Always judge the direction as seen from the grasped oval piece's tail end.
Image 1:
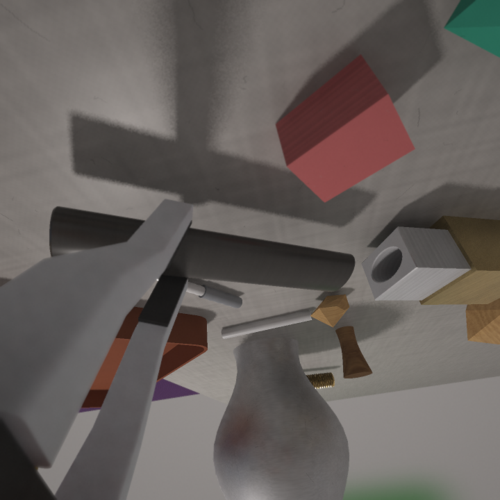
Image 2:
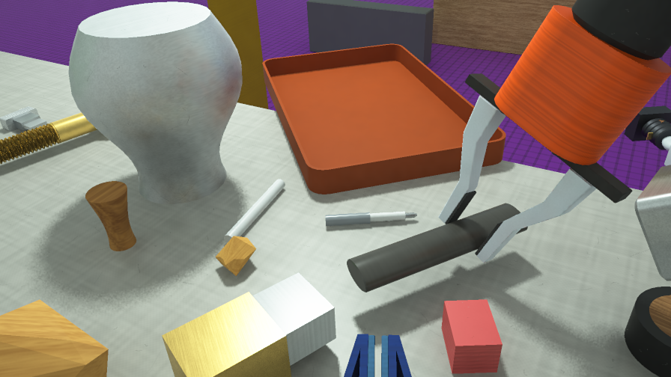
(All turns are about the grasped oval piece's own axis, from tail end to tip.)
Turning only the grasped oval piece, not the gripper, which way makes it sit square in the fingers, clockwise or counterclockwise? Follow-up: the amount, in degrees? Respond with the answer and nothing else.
11° counterclockwise
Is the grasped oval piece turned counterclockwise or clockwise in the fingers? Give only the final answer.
clockwise
